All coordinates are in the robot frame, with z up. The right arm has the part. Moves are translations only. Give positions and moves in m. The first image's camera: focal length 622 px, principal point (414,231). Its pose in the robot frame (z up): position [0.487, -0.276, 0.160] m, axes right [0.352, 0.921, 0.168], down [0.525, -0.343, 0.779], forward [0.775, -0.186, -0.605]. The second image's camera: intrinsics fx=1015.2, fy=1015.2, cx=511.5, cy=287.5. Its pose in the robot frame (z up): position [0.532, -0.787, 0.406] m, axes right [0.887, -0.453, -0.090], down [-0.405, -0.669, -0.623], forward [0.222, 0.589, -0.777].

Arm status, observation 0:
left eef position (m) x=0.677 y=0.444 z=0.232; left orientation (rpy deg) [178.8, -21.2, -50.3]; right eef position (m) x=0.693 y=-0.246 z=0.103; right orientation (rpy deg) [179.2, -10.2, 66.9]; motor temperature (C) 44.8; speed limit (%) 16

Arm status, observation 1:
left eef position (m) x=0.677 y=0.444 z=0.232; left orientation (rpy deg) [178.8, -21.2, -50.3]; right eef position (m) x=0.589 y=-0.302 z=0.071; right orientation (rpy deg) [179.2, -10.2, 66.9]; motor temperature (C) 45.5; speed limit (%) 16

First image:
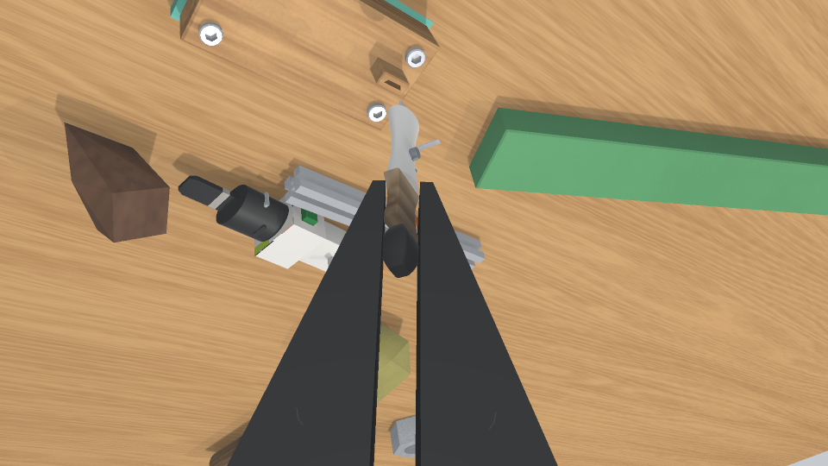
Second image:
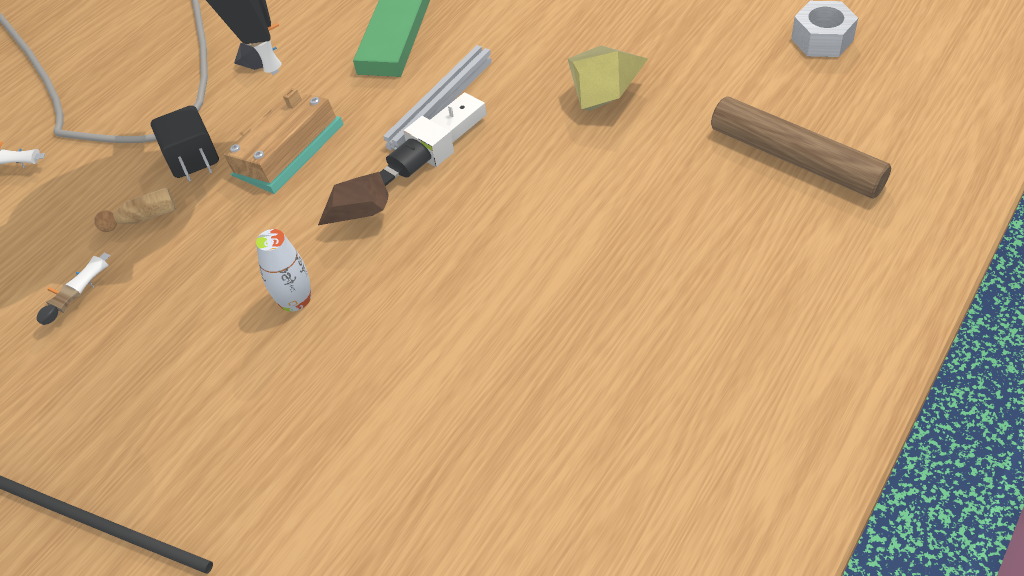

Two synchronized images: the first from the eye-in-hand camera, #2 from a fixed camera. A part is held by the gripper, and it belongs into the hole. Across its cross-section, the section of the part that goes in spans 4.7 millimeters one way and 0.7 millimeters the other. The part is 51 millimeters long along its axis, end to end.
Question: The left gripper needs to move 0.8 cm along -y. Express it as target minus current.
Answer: x=0.000 y=-0.008 z=0.000

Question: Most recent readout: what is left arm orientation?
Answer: [178.8, -21.2, -50.3]

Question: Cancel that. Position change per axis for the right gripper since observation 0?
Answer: x=-0.104 y=-0.056 z=-0.032

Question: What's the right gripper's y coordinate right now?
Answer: -0.302 m

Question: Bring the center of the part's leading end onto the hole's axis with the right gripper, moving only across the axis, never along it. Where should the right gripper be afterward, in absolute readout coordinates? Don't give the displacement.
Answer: x=0.592 y=-0.302 z=0.071
